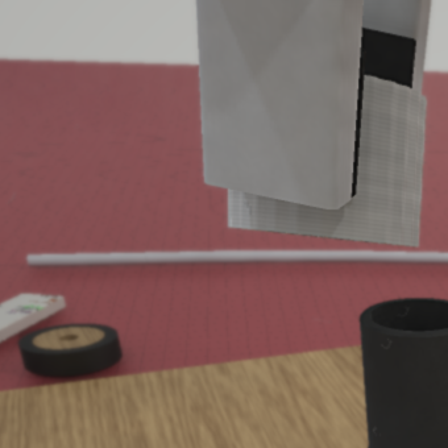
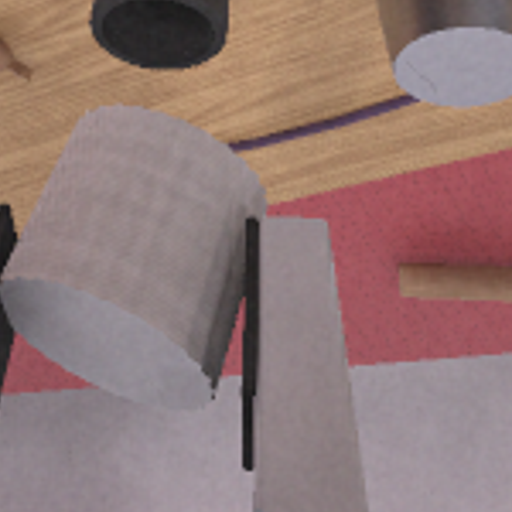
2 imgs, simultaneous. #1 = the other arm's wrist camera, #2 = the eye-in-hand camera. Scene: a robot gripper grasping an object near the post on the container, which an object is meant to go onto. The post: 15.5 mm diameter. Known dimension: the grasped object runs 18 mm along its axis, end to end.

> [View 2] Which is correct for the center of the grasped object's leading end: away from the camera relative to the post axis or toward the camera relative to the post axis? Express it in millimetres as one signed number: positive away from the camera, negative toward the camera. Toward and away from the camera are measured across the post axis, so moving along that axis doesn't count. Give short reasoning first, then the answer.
View 2: leading end at (168, 170), post at (158, 32)
View 1: leading end at (326, 237), post at (419, 314)
Let g be the gap along the axis, d the offset away from view 2's camera, and s the offset to the right in view 2
s ≈ 2.9 mm
In view 2 it looks 14.0 mm out along the axis: 0.84 g + 0.55 d - 0.01 s = 14.0
In view 1 it looks -11.1 mm across the axis (right is positive): -0.94 d - 0.34 s = -11.1
Solving: g = 9.7 mm, d = 10.8 mm
So: +10.8

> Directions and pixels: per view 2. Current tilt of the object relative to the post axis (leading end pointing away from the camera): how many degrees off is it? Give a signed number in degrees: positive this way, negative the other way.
0

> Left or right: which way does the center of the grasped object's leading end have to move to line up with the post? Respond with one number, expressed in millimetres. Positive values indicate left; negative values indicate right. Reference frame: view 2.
+2.9

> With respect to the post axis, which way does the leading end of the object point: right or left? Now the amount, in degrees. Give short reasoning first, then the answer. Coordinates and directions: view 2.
Leading end at (168, 170)
10 mm back along its center line: (132, 263)
If it were straight, that would be at (158, 271)
The difference has a component of 26.8 px left
At about 9.94 px/mm, that's 26.8 / 9.94 = 2.7 mm
Its tail end leans asin(2.7 / 10) = 16° that way, so its leading end points right
So: right, 16°
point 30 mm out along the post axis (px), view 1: (410, 62)
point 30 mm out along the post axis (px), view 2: (118, 349)
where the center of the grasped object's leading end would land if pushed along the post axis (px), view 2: (176, 88)
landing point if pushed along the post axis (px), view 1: (332, 312)
